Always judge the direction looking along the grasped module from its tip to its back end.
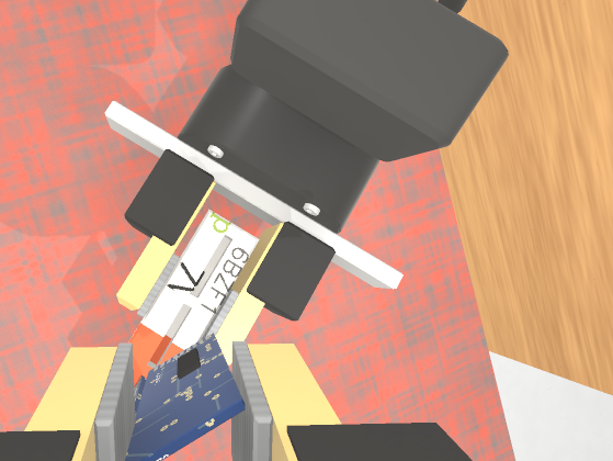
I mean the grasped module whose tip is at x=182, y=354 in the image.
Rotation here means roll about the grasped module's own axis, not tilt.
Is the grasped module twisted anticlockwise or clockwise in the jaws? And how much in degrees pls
clockwise, 29 degrees

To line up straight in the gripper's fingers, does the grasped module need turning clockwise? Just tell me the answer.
no
